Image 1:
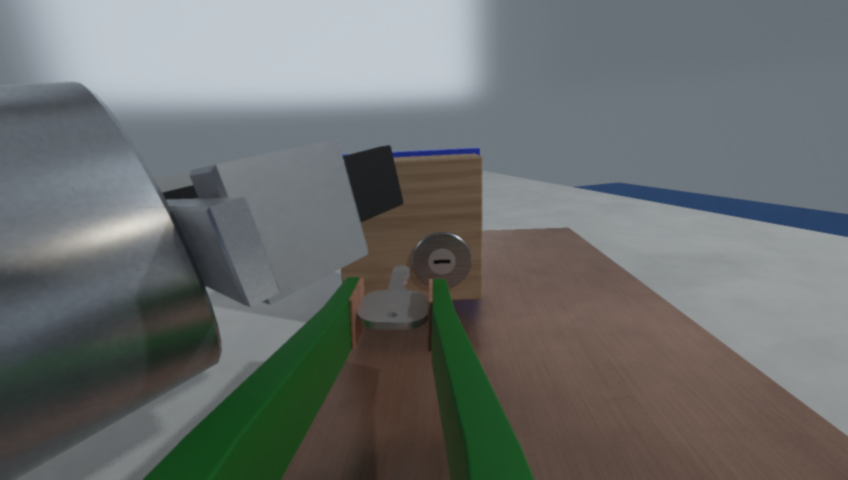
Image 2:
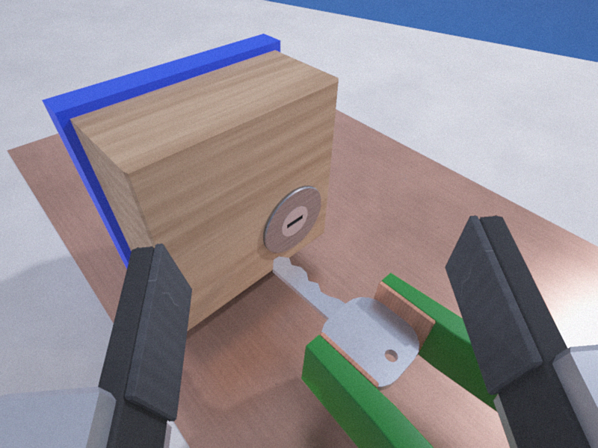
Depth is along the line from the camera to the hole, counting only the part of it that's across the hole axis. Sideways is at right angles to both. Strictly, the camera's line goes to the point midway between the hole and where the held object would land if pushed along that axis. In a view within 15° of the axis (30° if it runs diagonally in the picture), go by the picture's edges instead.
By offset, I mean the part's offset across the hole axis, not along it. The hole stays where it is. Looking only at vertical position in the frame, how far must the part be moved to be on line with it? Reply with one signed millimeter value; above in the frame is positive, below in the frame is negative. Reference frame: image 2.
+16 mm
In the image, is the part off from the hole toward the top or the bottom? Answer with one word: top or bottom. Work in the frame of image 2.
bottom
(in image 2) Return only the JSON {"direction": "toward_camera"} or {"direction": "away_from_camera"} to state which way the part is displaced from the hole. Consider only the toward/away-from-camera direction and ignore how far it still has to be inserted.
{"direction": "toward_camera"}
